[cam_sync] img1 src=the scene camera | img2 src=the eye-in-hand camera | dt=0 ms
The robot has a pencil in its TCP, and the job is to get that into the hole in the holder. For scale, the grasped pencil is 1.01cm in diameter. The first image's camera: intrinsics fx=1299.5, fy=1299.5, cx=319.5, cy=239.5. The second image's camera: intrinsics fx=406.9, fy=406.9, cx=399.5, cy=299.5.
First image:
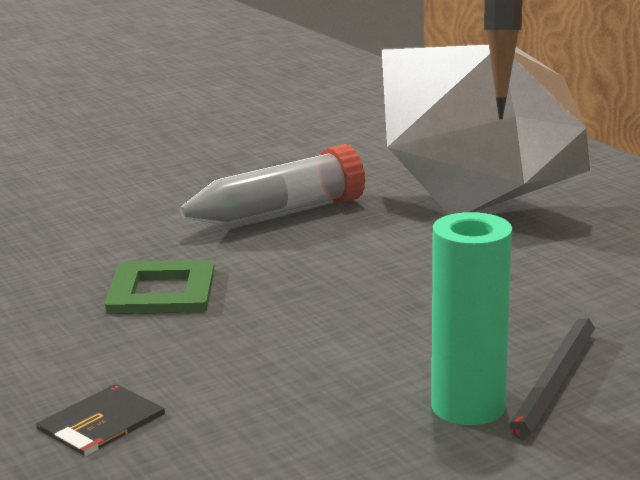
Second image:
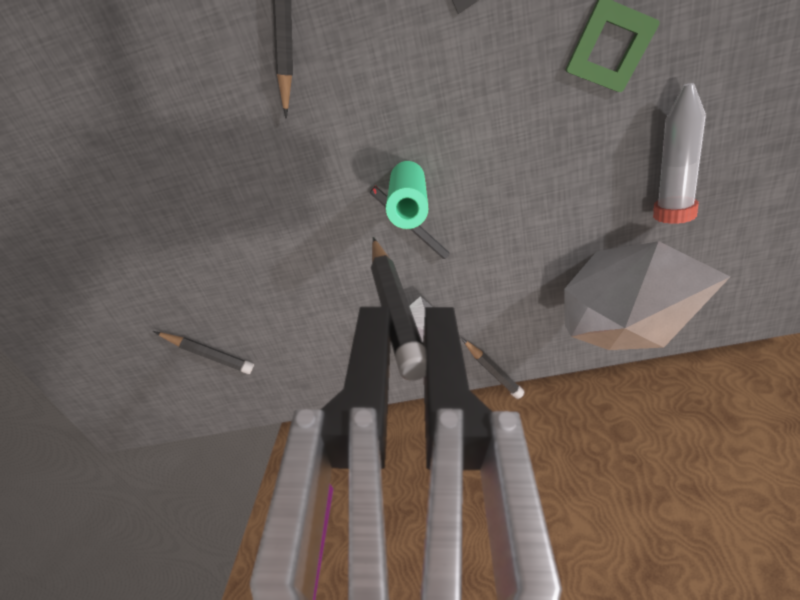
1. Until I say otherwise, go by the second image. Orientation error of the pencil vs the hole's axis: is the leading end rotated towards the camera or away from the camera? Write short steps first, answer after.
Leading end at (373, 237)
50 mm back along its center line: (393, 300)
If it were straight, that would be at (363, 291)
The difference has a component of 8.0 px away from the camera
At about 2.28 px/mm, that's 8.0 / 2.28 = 3.5 mm
Its tail end leans asin(3.5 / 50) = 4° that way, so its leading end points towards the camera
=> towards
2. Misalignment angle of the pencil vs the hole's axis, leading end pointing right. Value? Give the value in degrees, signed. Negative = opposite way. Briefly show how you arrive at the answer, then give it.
Leading end at (373, 237)
50 mm back along its center line: (393, 300)
If it were straight, that would be at (363, 291)
The difference has a component of 30.6 px right
At about 2.68 px/mm, that's 30.6 / 2.68 = 11.4 mm
Its tail end leans asin(11.4 / 50) = 13° that way, so its leading end points left
=> -13
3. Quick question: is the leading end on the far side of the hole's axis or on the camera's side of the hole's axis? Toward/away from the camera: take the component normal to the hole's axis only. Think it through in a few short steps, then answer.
The second image: leading end at (373, 237), hole at (407, 208)
The first image: leading end at (500, 119), hole at (472, 227)
Let g be the gap along the axis, d the offset away from the second image's camera, and s the offset to the right in the second image
s ≈ -15.7 mm
In the second image it looks 13.4 mm out along the axis: 0.33 g + 0.94 d + 0.1 s = 13.4
In the first image it looks 29.7 mm out along the axis: 0.92 g + 0.12 d + 0.37 s = 29.7
Solving: g = 38.3 mm, d = 2.5 mm
=> far side
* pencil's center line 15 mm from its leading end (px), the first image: (502, 63)
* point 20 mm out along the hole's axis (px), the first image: (473, 163)
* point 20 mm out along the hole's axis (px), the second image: (407, 222)
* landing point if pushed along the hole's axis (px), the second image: (378, 210)
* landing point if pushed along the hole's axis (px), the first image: (496, 247)
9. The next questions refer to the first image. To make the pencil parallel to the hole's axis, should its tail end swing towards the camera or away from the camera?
towards
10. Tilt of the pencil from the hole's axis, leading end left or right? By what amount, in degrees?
0 degrees
